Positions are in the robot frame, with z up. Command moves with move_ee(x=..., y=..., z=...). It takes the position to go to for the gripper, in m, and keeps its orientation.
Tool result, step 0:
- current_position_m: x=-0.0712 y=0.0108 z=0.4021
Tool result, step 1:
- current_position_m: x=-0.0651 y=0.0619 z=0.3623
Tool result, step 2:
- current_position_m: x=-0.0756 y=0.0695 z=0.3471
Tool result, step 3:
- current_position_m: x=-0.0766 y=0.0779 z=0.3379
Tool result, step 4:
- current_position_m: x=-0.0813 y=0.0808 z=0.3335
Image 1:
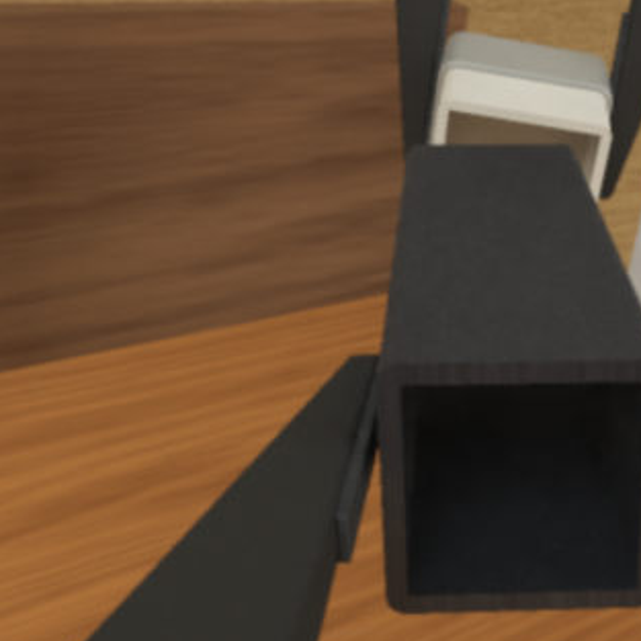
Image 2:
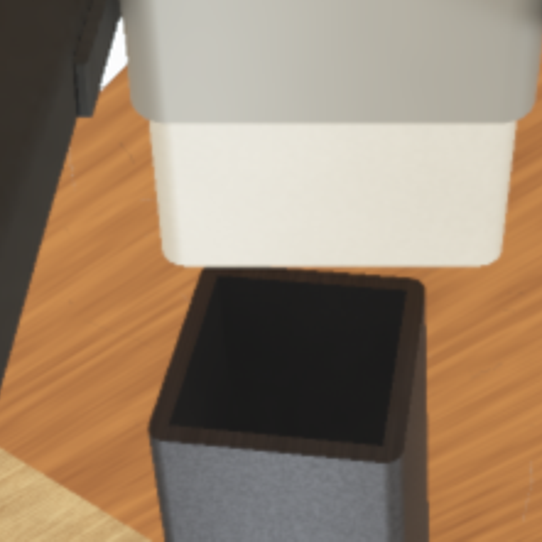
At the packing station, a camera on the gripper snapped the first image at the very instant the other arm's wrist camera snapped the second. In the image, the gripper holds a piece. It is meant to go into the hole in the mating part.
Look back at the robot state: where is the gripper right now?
x=-0.0813 y=0.0808 z=0.3335

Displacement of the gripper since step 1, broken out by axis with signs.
x=-0.0162 y=0.0189 z=-0.0288
